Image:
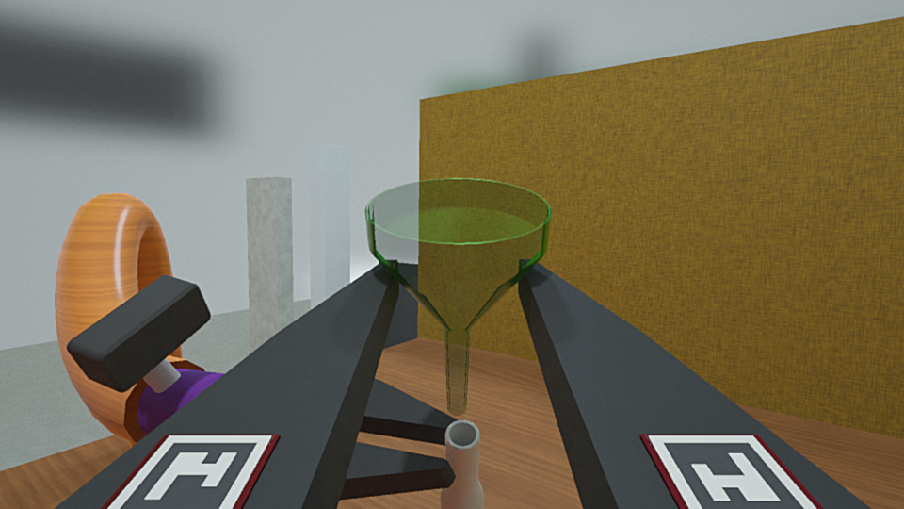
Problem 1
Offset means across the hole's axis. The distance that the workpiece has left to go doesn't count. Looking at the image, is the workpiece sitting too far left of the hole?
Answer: Yes
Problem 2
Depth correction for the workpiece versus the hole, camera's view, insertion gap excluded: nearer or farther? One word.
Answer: nearer
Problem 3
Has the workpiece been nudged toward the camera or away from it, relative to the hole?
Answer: Away from it
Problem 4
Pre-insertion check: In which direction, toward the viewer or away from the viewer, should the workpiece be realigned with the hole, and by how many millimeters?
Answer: Toward the viewer, 4 mm
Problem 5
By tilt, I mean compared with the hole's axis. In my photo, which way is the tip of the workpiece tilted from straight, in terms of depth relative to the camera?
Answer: Toward the camera
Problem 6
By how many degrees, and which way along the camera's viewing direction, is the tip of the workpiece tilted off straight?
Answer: 6° toward the camera
